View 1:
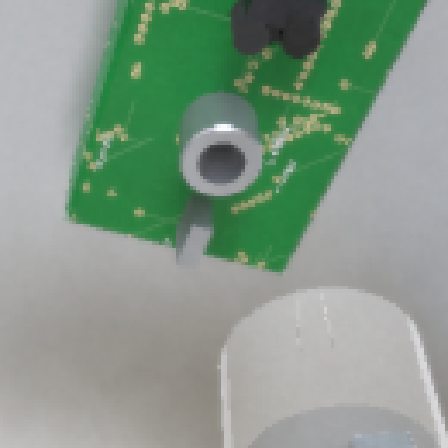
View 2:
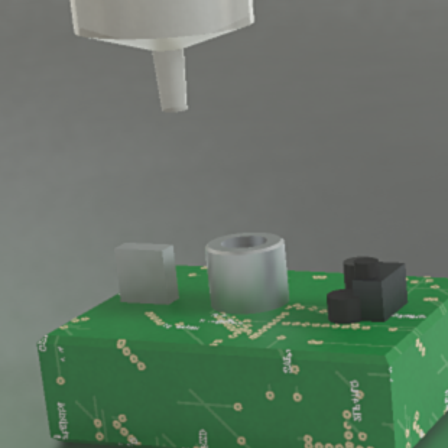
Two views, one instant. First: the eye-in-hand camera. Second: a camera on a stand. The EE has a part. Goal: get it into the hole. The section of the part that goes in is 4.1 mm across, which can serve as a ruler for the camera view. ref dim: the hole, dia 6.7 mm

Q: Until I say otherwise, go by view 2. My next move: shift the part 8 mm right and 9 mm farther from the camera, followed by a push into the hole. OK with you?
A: Yes. It's already straight, so go ahead.
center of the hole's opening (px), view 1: (221, 163)
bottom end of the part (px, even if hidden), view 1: (309, 299)
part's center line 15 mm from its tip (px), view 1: (323, 386)
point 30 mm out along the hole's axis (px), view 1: (232, 309)
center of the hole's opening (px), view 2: (244, 241)
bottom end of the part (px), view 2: (174, 109)
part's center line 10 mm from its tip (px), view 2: (166, 35)
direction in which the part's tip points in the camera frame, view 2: [0.03, 0.94, 0.33]
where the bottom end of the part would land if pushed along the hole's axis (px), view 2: (191, 263)
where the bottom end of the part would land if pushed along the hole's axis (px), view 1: (292, 198)
